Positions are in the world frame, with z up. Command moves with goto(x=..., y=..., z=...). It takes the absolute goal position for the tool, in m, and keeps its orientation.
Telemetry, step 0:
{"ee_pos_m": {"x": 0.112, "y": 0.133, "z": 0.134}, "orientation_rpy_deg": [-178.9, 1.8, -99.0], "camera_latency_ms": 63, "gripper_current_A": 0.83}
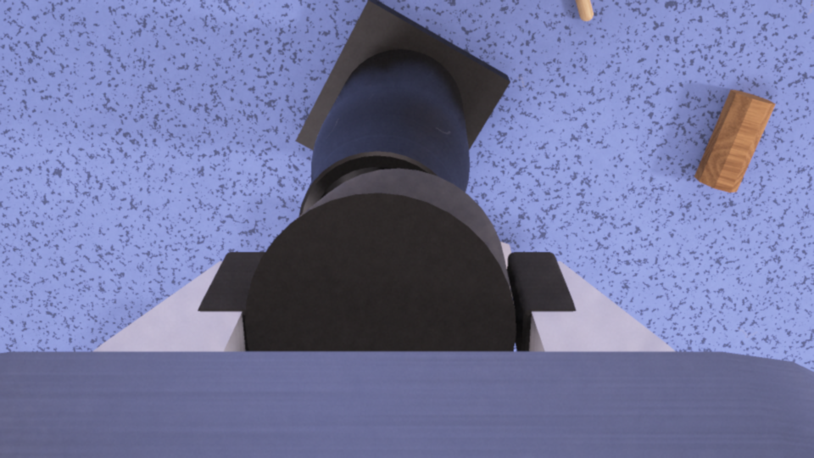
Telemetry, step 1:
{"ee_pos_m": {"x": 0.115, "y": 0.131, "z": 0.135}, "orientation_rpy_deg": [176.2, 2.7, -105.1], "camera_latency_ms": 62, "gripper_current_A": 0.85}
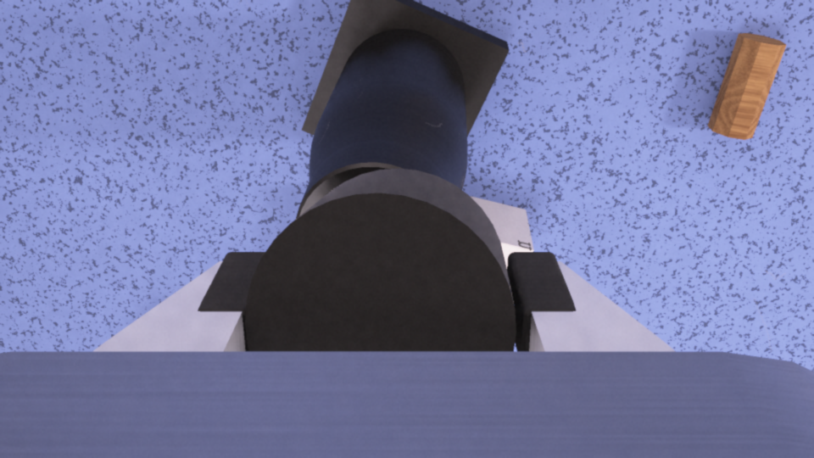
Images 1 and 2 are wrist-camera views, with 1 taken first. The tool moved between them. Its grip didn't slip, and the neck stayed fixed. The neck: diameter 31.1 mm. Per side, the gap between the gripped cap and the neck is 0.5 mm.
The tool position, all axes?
{"x": 0.115, "y": 0.131, "z": 0.135}

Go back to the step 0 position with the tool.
goto(x=0.112, y=0.133, z=0.134)
